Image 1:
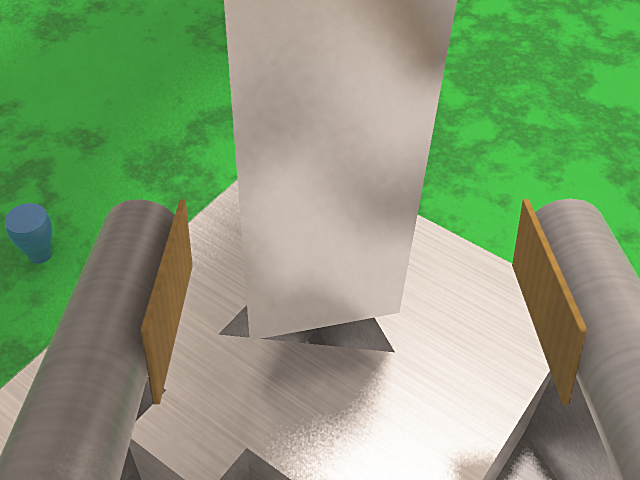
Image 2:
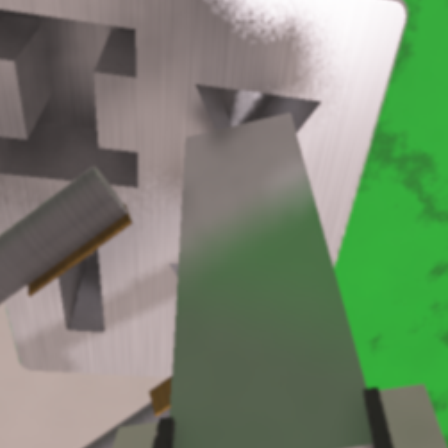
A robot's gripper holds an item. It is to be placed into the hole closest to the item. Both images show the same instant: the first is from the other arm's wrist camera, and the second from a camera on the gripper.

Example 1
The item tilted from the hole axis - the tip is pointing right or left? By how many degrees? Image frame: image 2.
0°
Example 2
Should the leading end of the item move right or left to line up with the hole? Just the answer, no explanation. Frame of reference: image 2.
Right
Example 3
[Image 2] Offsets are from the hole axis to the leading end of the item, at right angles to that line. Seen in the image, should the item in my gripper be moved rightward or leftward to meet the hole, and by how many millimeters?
Rightward, 4.6 mm
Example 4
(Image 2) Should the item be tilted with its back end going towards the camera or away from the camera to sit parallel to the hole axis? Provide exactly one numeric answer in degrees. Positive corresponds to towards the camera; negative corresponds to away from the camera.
0
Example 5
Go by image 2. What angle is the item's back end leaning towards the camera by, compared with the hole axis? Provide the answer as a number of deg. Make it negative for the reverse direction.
0
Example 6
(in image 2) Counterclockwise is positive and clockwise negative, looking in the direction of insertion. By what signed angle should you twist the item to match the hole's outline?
-20°
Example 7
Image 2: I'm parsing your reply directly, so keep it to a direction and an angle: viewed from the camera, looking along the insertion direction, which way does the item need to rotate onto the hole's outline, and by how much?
clockwise 20°
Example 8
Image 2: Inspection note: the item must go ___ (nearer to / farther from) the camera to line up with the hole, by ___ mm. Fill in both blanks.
Nearer to, 2.4 mm
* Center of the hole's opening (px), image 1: (311, 301)
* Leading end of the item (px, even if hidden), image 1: (315, 293)
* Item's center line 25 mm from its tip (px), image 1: (318, 220)
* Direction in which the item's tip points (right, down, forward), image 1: [-0.02, 0.64, 0.77]
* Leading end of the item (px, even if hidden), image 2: (244, 154)
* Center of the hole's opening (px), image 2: (254, 131)
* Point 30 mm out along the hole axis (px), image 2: (261, 172)
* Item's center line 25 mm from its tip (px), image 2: (248, 192)
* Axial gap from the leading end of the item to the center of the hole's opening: 10.2 mm
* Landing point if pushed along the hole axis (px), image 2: (242, 140)
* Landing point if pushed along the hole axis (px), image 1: (314, 319)
